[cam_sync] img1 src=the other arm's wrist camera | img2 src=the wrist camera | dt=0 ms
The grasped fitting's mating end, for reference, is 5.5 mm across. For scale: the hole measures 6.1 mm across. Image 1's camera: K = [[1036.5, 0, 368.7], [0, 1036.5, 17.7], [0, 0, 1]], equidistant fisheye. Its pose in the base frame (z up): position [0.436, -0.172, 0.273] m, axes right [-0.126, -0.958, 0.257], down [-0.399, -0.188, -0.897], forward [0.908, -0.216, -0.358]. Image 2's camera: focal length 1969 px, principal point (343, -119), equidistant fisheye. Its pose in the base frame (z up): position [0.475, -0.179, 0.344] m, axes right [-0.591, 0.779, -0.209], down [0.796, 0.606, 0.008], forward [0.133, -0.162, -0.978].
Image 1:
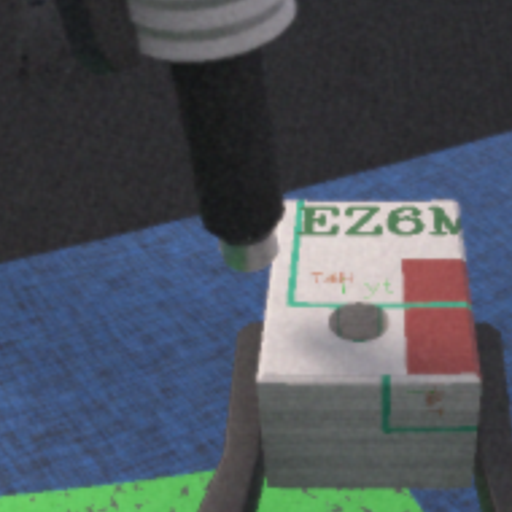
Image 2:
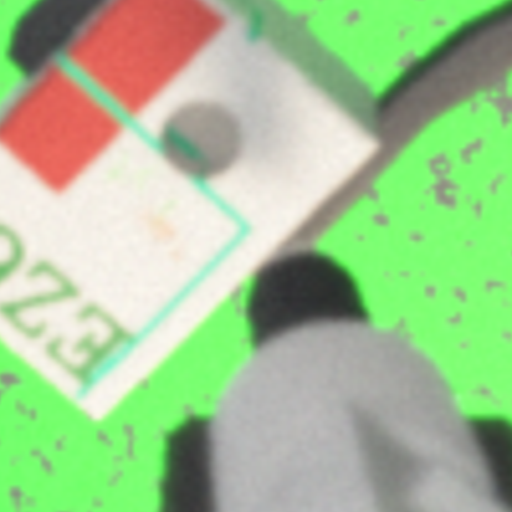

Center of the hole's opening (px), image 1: (359, 321)
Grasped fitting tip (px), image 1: (250, 253)
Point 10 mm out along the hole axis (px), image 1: (358, 240)
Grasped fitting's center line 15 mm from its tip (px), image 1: (227, 124)
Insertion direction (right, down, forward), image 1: [0.00, 0.92, 0.40]
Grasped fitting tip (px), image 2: (297, 280)
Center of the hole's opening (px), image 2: (201, 140)
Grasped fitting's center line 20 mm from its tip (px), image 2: (326, 397)
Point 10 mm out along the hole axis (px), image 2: (191, 184)
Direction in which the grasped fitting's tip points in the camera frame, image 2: [-0.11, -0.15, 0.98]
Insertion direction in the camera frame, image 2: [0.00, -0.16, 0.99]
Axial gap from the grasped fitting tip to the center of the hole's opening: 7.9 mm
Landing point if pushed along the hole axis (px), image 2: (300, 241)
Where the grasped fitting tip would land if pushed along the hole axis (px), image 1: (255, 315)
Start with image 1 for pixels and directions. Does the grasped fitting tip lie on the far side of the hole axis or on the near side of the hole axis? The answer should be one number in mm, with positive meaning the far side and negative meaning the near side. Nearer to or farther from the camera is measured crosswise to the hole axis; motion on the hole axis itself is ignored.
1.5
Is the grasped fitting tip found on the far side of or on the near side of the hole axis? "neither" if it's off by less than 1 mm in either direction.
Far side
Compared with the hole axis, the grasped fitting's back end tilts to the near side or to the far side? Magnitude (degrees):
4.3 degrees to the near side
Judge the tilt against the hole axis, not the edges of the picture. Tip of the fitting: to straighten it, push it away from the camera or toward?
Toward
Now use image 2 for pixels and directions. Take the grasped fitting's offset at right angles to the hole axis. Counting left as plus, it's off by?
-8.0 mm
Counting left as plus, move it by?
8.0 mm
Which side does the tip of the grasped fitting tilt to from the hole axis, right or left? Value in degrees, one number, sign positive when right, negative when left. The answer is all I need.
-6.0
